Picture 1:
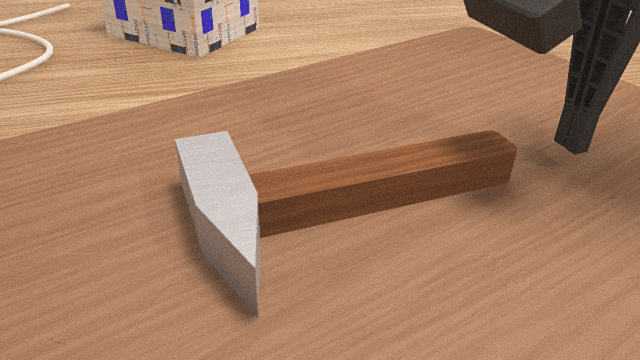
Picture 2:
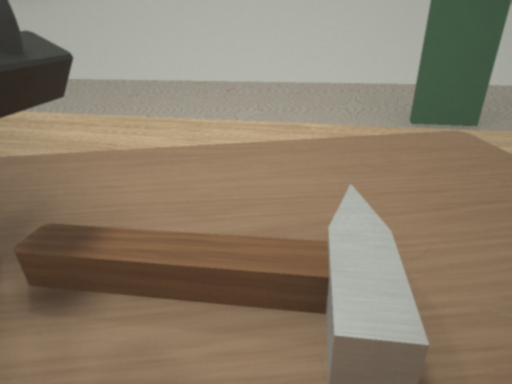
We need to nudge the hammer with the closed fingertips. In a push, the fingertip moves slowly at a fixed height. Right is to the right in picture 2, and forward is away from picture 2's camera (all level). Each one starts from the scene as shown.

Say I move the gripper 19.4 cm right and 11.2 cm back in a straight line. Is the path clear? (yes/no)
no

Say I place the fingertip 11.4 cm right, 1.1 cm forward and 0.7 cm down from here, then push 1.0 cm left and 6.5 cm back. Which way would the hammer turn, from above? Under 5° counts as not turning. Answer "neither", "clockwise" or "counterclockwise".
counterclockwise

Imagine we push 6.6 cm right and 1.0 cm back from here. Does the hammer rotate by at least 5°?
No.

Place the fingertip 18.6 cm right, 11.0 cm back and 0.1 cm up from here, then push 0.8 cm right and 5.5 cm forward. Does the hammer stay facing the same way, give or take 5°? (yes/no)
yes

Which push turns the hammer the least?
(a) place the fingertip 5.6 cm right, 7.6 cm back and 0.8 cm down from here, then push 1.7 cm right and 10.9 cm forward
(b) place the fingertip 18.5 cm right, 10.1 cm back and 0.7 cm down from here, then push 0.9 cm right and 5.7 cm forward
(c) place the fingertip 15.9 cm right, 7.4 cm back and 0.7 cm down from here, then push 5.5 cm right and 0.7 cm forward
(b)

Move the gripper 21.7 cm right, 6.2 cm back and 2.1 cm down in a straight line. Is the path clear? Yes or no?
No

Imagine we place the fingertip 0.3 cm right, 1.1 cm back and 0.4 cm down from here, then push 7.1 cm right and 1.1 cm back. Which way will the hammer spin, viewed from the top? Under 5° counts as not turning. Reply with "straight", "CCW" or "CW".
straight

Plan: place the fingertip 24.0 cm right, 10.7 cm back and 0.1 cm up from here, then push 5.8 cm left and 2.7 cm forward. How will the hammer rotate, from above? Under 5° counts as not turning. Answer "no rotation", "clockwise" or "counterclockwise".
clockwise

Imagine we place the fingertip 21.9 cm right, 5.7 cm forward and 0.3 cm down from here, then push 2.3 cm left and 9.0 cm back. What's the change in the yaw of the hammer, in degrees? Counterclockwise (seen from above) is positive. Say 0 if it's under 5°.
0

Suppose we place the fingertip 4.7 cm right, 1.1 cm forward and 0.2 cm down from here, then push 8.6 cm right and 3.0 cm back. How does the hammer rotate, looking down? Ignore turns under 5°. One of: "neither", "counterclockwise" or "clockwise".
counterclockwise

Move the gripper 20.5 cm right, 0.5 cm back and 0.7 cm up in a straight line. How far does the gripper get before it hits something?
About 3.7 cm

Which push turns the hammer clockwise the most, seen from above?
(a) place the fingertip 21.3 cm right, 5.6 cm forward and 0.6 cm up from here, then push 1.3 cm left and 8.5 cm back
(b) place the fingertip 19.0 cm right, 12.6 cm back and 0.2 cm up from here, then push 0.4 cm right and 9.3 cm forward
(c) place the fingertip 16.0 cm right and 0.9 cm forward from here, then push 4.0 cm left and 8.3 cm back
(a)

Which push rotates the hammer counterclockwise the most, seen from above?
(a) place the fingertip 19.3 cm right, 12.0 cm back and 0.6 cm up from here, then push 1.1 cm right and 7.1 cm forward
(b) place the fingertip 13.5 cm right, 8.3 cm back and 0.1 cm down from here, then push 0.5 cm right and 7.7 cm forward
(a)
